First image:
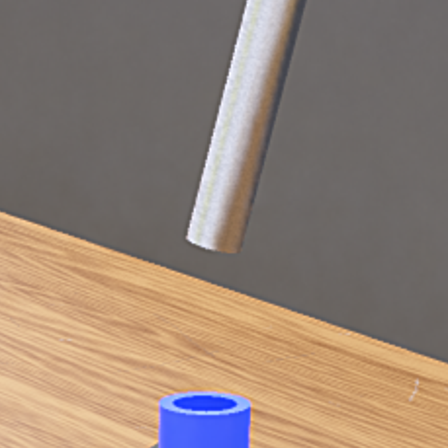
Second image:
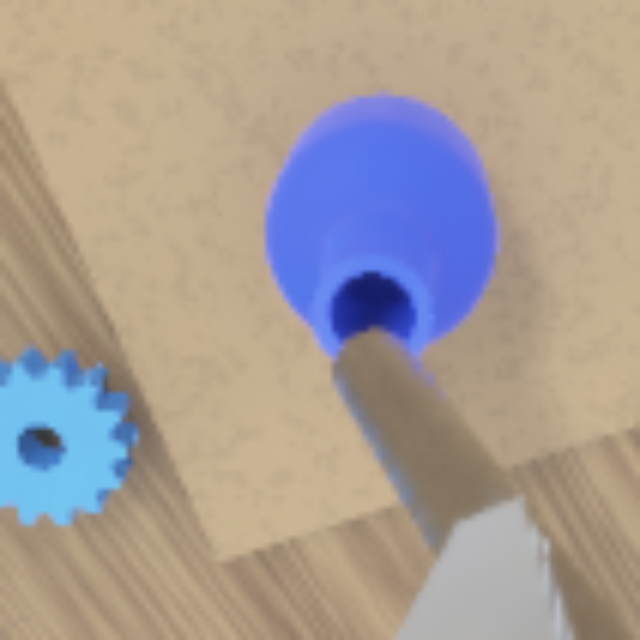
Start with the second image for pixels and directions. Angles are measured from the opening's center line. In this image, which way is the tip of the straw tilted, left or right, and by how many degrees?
Left, 13 degrees

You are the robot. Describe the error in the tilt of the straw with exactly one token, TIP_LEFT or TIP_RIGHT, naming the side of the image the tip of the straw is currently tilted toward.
TIP_LEFT

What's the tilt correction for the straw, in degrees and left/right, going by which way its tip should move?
13° right

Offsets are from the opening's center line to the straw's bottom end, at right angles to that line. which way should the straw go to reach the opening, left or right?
left

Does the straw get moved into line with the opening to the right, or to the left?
left
